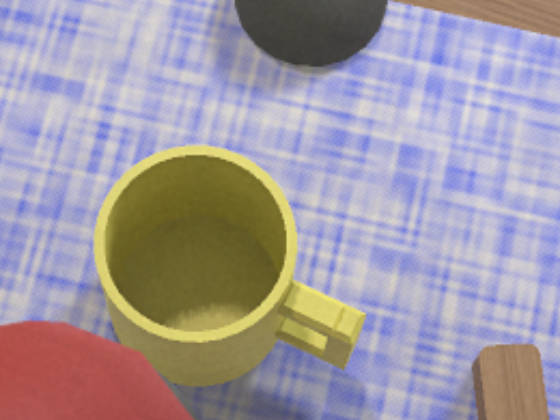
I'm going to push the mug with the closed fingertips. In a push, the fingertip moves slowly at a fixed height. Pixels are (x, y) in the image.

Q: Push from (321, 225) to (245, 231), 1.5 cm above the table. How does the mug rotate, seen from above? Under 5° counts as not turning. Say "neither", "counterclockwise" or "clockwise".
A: counterclockwise
